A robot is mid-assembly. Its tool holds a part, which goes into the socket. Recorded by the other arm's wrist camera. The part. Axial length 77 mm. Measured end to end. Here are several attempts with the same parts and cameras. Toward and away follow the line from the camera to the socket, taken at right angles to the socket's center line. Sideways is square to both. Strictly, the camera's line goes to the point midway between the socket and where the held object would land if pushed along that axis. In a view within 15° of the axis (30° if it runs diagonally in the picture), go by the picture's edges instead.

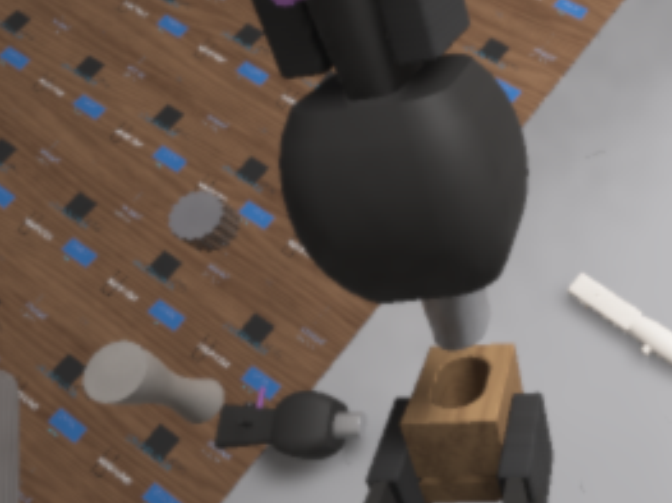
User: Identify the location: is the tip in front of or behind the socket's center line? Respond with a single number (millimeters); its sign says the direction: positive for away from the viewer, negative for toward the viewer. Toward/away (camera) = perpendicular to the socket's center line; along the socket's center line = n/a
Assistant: -9.0
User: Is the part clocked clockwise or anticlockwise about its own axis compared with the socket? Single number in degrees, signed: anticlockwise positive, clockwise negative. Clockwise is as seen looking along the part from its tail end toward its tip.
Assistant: 0.0
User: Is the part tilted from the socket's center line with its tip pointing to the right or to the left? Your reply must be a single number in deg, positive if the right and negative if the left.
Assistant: 3.9
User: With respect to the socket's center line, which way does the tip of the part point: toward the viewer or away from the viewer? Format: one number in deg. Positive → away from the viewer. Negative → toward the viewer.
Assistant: -3.7
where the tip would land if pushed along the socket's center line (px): [482, 404]

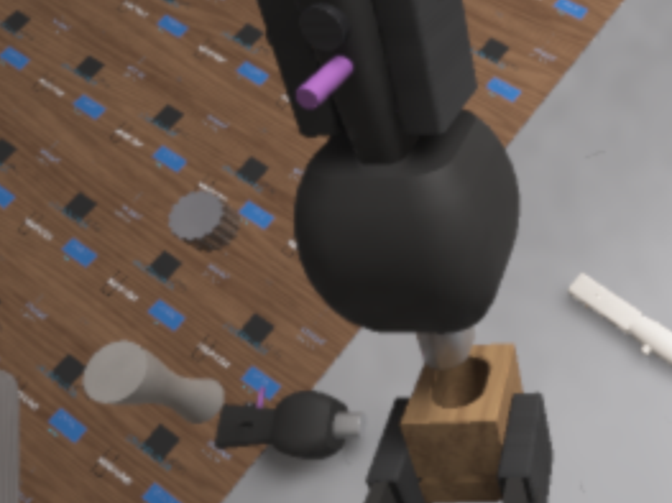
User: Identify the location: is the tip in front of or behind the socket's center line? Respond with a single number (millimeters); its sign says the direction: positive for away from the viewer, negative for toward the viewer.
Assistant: 1.9
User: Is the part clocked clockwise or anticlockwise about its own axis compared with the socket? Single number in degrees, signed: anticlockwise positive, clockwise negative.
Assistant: -3.4
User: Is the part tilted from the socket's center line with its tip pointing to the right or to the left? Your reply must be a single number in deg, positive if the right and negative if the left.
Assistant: 0.9
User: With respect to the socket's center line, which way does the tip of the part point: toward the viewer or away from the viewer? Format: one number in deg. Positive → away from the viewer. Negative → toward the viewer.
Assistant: 3.0
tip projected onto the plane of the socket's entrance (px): [457, 374]

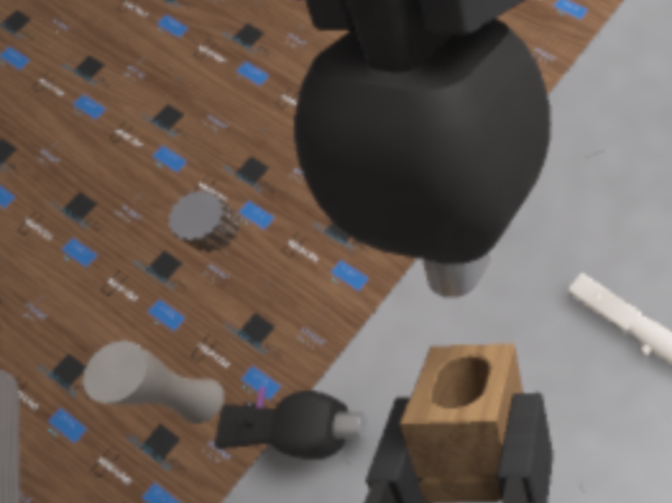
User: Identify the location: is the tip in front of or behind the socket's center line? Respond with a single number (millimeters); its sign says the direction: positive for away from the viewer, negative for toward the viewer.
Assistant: 1.5
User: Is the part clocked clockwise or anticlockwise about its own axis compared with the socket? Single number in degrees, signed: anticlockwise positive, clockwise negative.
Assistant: -14.6
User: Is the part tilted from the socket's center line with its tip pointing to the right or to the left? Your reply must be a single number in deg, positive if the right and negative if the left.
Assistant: -0.6
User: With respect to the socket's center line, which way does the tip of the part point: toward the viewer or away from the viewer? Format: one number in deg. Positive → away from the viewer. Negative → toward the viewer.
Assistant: 9.6
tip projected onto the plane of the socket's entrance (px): [481, 369]

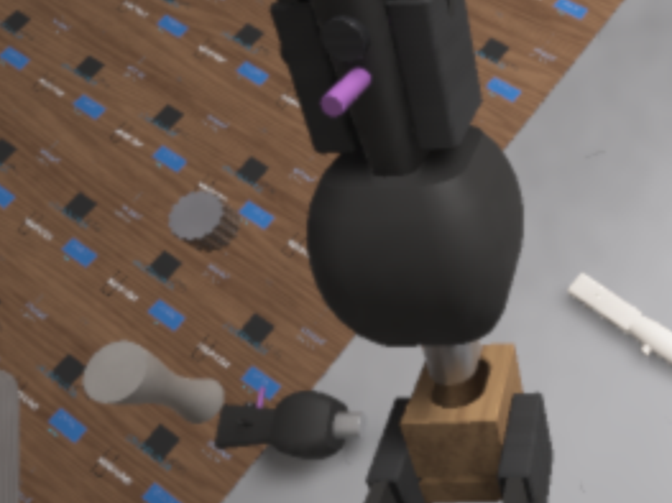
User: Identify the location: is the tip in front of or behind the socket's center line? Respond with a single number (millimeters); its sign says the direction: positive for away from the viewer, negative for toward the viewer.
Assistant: 0.0
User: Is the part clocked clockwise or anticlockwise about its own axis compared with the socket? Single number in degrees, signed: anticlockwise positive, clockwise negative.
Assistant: 0.0
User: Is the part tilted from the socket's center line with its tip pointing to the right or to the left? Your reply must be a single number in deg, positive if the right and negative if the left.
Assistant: 0.0
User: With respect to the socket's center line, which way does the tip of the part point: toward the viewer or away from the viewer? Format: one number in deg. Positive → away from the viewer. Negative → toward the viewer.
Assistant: 0.0
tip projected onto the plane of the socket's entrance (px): [460, 379]

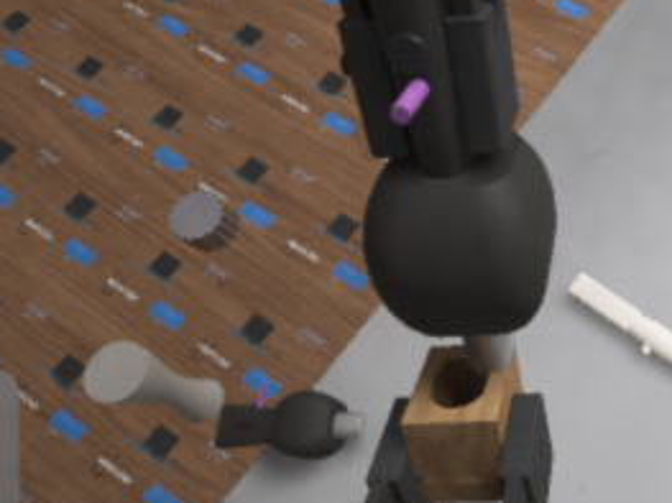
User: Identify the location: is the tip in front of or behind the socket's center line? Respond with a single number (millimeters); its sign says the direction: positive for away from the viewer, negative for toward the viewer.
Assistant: 6.1
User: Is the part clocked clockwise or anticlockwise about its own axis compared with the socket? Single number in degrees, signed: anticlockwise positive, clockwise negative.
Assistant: 1.1
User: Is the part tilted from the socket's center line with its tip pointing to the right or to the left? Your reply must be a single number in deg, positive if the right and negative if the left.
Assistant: 0.0
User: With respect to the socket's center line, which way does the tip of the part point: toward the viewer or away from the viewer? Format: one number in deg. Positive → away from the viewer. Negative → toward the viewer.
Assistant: 0.0
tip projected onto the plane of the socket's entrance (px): [492, 353]

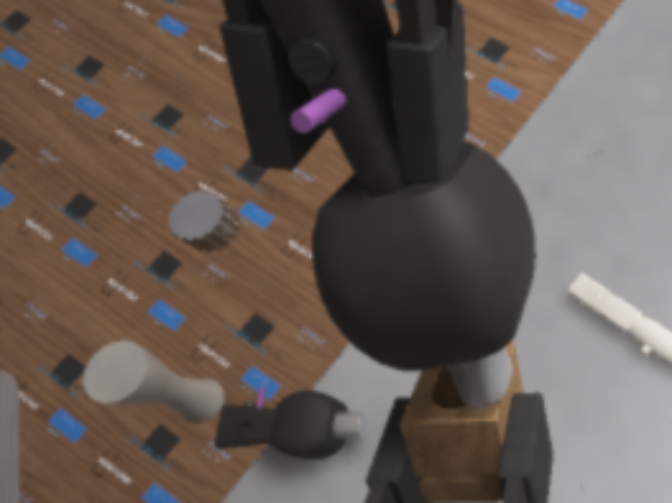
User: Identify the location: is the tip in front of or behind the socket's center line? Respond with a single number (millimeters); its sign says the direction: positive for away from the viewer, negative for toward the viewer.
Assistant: -6.2
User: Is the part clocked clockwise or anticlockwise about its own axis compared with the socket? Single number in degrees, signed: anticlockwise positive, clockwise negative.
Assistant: -0.7
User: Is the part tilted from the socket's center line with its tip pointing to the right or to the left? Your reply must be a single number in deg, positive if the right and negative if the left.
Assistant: 8.5
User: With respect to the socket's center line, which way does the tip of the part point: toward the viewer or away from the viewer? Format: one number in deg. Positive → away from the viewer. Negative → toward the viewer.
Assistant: -7.6
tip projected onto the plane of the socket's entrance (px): [490, 393]

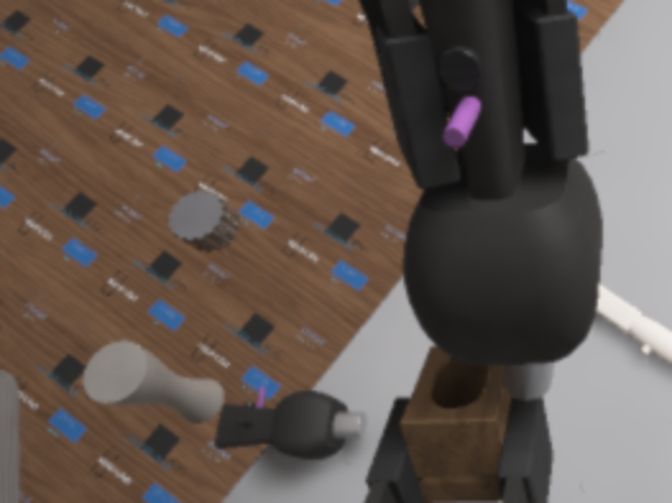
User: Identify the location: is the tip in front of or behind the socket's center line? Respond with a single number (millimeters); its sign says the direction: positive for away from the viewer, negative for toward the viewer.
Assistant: -4.8
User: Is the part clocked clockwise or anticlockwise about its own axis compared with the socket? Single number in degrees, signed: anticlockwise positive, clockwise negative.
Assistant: 0.4
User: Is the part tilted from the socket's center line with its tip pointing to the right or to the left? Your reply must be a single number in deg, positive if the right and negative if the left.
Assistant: -0.3
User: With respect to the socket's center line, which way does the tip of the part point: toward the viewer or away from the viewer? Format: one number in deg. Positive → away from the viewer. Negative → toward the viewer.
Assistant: 1.1
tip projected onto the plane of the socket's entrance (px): [531, 379]

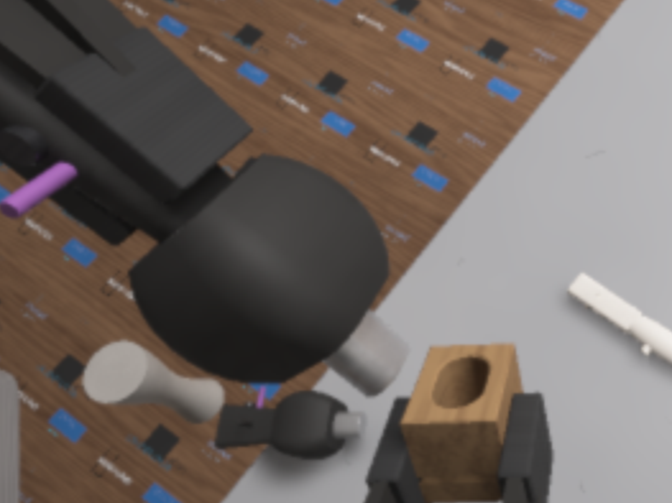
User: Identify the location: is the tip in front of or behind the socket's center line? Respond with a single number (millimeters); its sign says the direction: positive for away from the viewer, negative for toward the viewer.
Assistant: 5.6
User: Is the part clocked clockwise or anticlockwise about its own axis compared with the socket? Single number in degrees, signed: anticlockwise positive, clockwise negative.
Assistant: -7.0
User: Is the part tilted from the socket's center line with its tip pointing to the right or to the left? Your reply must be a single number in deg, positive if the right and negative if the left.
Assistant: 30.0
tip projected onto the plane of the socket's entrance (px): [392, 380]
